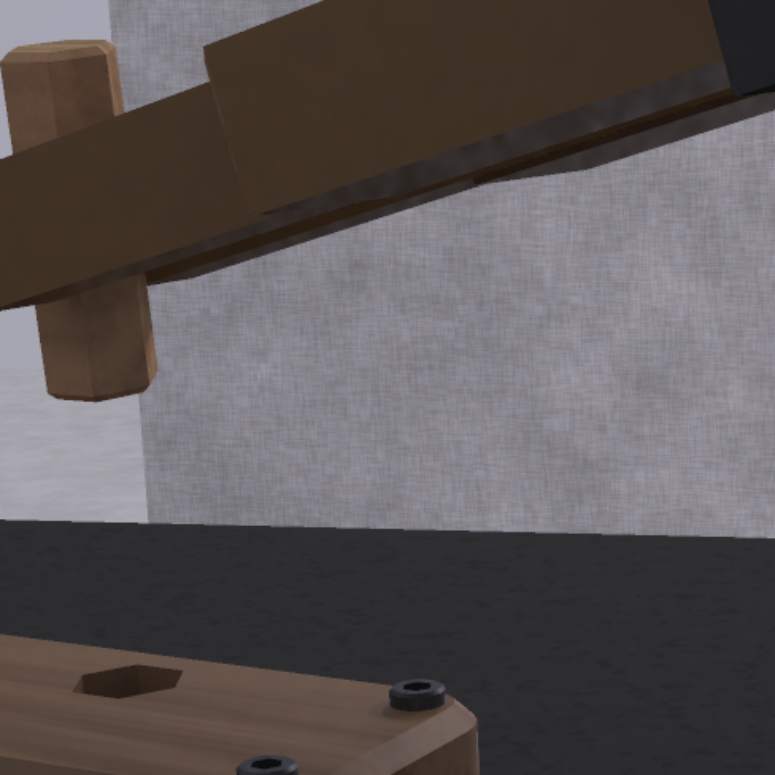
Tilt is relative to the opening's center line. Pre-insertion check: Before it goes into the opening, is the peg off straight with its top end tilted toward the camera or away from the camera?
Its top end is tilted 4° toward the camera.

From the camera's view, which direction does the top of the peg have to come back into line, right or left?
Right
